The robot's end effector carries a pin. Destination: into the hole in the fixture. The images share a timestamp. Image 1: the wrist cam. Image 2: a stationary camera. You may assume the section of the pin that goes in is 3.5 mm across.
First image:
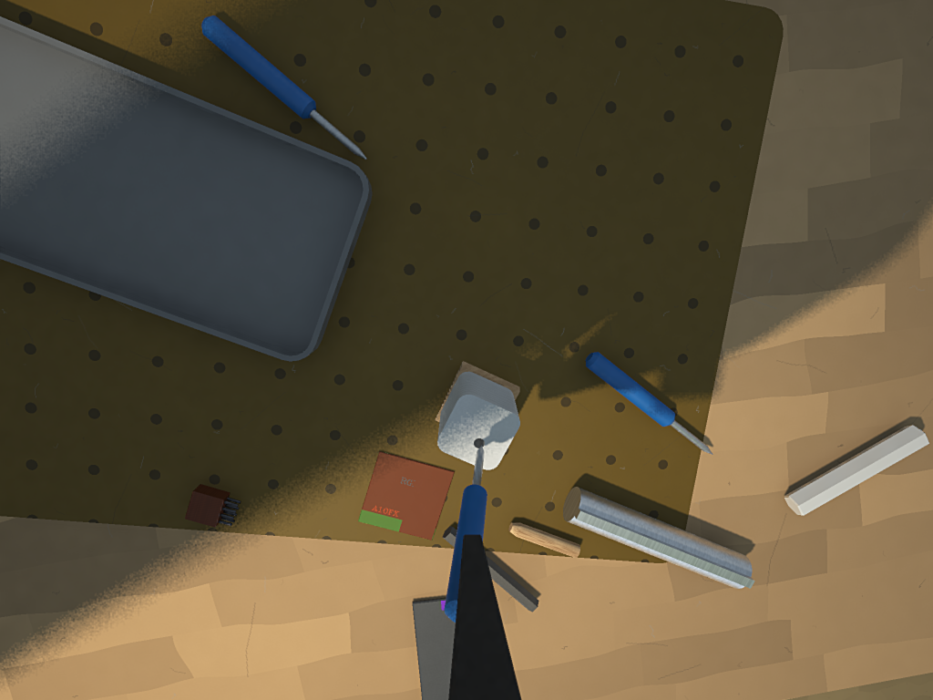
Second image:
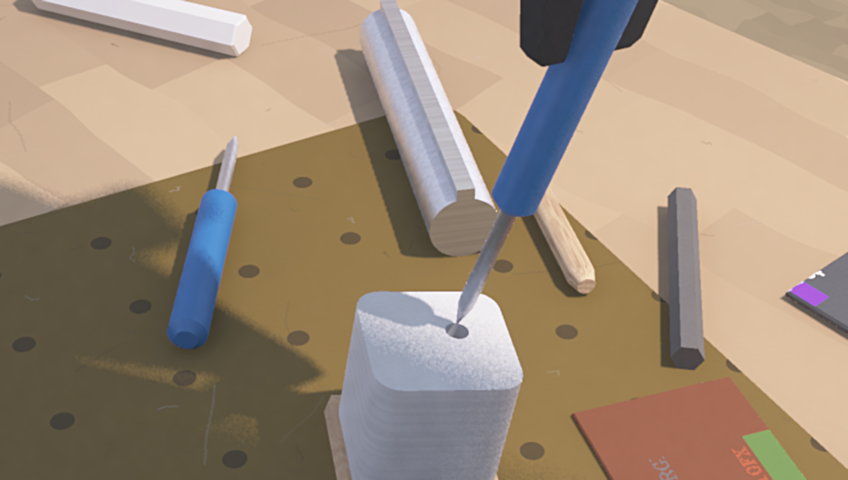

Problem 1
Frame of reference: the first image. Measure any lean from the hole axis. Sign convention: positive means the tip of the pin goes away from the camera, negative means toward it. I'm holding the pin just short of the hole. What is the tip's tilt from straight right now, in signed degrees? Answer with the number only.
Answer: -7
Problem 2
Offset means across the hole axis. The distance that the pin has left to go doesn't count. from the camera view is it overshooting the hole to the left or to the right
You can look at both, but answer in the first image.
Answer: to the right
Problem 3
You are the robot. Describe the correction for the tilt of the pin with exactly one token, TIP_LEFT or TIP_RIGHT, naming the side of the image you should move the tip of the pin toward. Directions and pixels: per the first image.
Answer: TIP_LEFT
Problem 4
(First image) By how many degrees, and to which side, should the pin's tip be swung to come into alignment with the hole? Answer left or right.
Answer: 7 degrees, left
